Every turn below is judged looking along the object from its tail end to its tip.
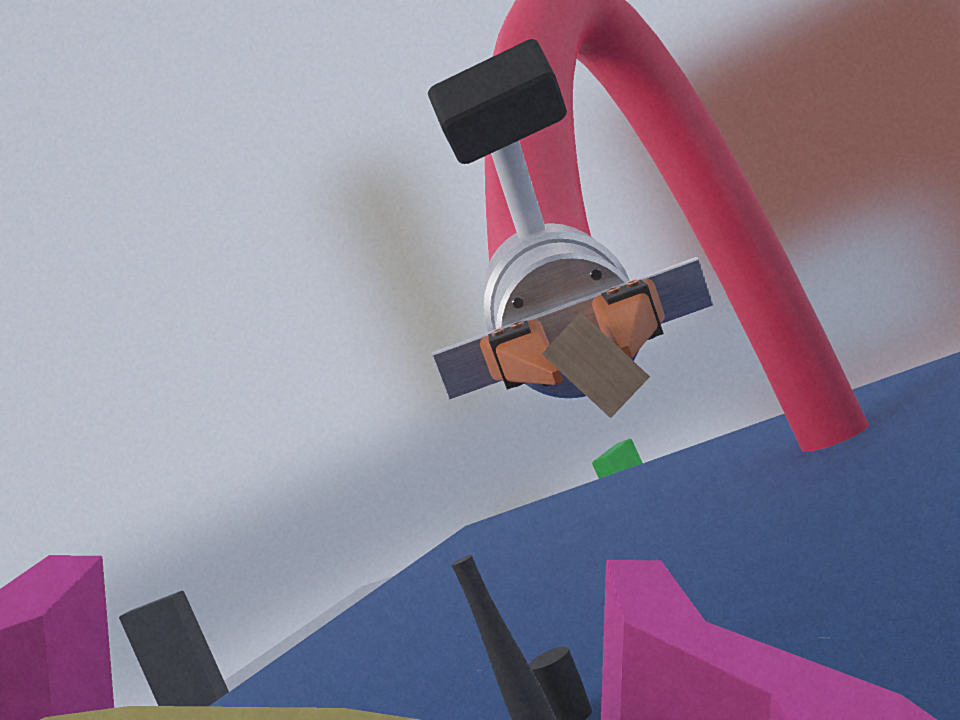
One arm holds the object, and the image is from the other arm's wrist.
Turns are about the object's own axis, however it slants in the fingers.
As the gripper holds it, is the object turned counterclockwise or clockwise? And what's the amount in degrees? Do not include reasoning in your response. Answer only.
clockwise, 27 degrees
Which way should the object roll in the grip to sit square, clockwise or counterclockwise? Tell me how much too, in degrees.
counterclockwise, 27 degrees
